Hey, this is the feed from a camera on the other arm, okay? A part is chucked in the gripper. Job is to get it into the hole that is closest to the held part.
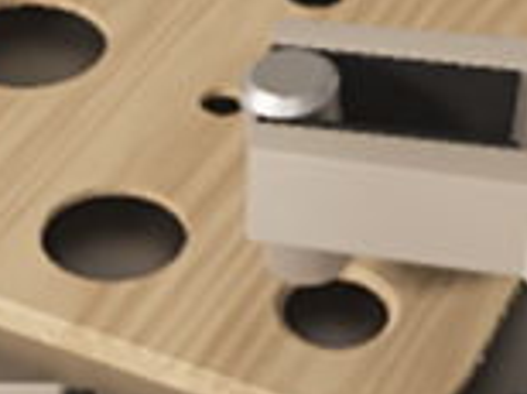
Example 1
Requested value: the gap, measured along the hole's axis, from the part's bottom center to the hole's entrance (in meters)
0.0095

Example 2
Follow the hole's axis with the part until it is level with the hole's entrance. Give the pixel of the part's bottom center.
[307, 303]

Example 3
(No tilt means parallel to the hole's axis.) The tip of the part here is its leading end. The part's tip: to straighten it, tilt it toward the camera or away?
Toward, by 5.8°.

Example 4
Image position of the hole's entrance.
[336, 306]

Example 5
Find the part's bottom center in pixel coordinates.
[309, 258]

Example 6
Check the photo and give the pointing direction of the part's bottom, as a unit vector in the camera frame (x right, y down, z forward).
[0.03, 0.70, 0.71]

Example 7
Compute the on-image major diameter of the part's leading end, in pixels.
68

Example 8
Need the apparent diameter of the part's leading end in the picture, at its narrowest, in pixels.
50

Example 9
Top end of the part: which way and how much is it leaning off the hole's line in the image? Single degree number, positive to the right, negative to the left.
-6.4°

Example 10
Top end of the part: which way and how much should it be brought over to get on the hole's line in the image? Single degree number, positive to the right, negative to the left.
6.4°

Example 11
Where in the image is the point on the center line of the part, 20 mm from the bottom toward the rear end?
[299, 167]

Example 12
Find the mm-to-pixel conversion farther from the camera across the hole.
4.3

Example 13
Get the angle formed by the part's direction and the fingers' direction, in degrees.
96.8

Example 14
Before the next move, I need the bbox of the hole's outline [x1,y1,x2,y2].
[282, 270, 391, 344]
